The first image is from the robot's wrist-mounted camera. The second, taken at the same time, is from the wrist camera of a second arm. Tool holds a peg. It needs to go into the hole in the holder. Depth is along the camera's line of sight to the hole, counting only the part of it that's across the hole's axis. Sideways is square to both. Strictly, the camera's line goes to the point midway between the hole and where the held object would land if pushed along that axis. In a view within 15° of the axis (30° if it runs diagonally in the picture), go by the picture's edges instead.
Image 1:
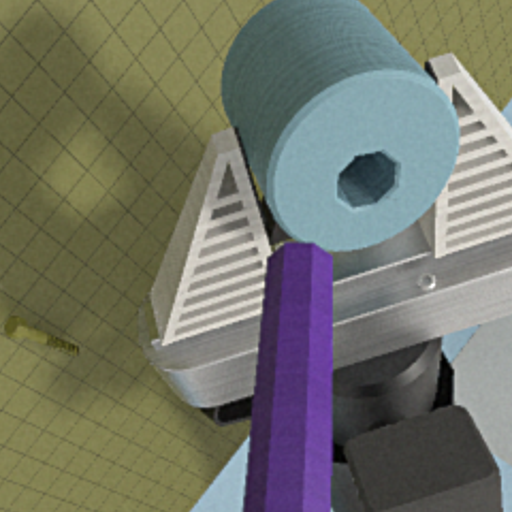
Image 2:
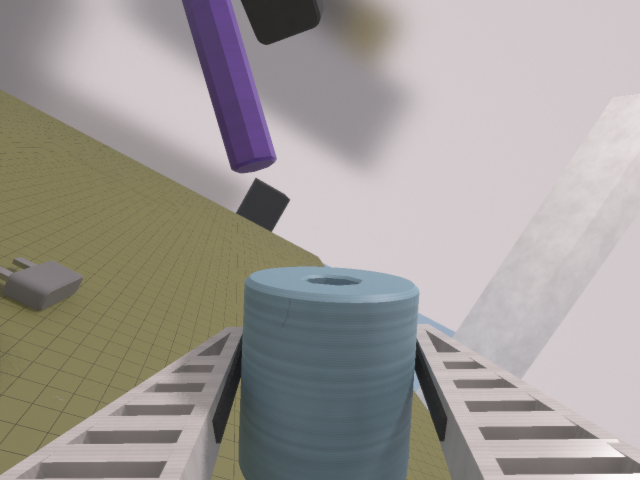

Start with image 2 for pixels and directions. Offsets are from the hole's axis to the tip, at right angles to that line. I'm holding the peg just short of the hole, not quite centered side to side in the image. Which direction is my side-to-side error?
Leftward.
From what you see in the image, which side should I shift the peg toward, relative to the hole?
The right
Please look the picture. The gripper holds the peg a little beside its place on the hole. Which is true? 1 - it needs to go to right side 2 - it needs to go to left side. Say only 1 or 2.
1
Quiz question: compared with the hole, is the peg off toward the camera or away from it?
Away from it
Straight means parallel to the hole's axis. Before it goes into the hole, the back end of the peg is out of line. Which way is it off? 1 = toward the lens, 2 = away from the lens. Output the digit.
2
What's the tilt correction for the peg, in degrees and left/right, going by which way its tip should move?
19° left
